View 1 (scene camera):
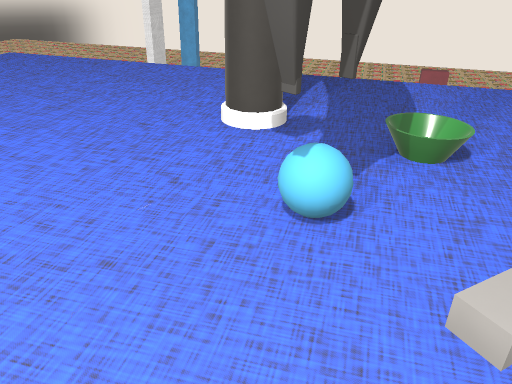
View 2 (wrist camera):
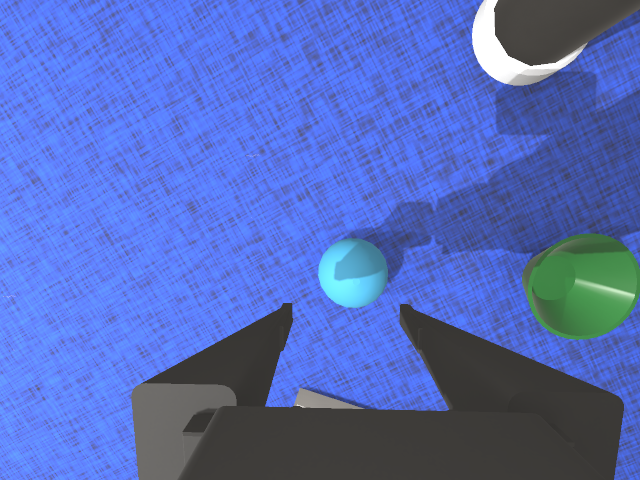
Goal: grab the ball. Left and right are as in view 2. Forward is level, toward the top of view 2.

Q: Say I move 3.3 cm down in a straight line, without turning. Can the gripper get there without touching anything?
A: Yes.
